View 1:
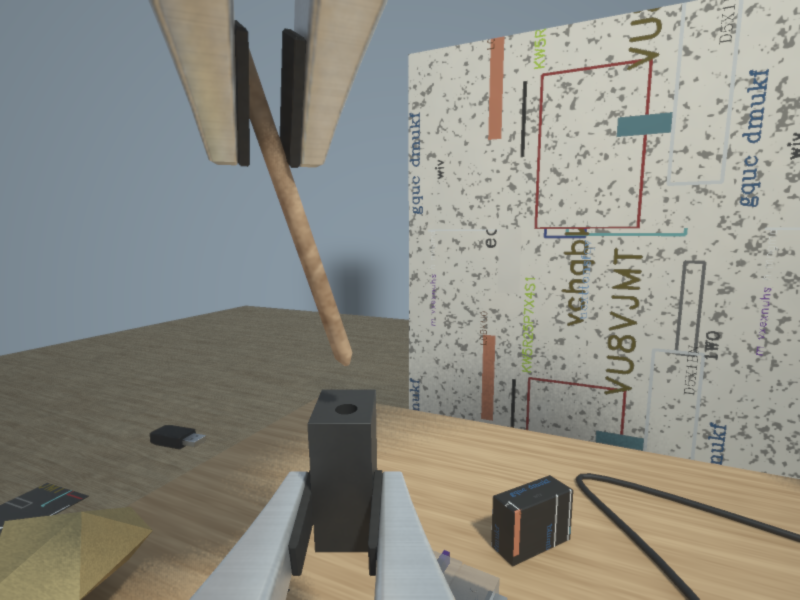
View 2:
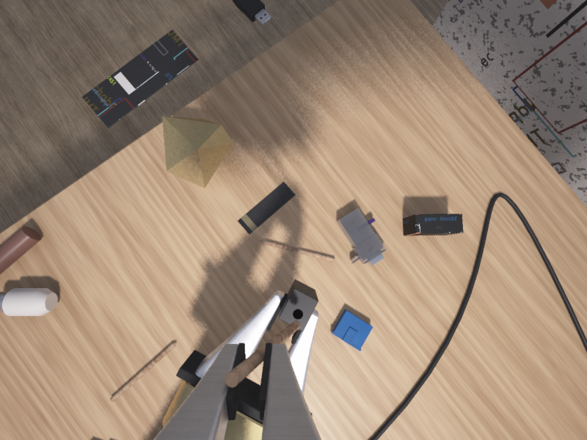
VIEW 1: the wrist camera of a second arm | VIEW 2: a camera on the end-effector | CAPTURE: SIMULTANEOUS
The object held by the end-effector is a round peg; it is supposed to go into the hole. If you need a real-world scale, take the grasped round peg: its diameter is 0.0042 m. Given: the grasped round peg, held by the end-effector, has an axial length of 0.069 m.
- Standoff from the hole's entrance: 12.1 mm
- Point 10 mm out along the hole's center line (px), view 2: x=297, y=319
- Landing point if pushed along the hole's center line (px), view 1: x=348, y=411

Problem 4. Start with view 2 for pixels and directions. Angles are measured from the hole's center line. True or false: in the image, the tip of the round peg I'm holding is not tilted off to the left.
True

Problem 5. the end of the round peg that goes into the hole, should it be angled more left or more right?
left
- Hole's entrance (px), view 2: x=297, y=314
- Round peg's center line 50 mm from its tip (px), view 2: x=257, y=357
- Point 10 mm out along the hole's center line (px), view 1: x=344, y=370
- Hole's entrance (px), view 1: x=346, y=409
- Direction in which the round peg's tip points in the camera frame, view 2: [0.28, 0.07, 0.96]

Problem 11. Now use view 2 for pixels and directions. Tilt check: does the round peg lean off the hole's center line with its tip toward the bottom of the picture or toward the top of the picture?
Down
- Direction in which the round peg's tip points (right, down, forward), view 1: [0.26, 0.91, 0.33]
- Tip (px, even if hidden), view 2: x=297, y=323

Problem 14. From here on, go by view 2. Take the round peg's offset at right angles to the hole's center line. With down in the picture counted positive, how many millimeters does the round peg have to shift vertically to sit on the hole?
-1.6 mm

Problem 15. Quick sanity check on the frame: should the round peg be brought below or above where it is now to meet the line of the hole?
Above
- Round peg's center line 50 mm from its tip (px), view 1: x=270, y=143
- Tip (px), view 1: x=346, y=364
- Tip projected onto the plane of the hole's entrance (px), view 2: x=297, y=317

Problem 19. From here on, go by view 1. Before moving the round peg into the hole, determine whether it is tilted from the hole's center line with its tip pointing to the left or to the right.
Right

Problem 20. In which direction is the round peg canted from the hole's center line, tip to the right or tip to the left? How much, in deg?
Right, 15.6°

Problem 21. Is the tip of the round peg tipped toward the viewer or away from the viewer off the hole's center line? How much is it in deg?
Away, 3.5°
